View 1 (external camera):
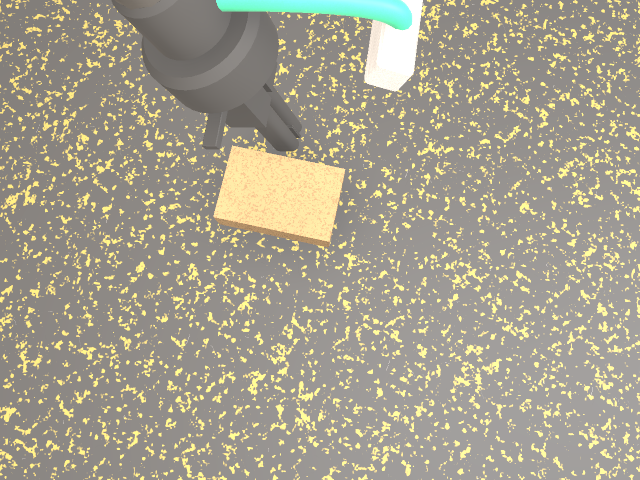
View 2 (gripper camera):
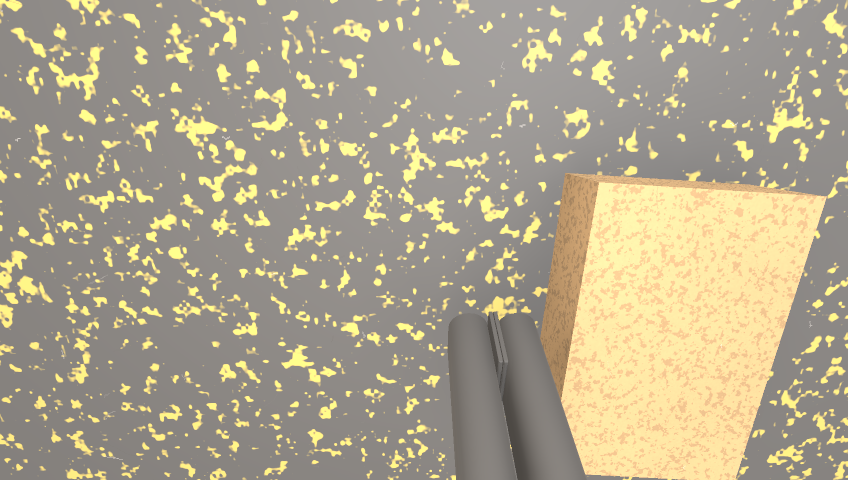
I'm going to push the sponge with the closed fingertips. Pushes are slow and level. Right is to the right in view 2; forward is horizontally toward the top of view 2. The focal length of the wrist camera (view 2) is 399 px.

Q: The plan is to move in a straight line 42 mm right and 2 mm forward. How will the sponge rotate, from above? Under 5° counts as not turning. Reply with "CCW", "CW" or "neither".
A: neither
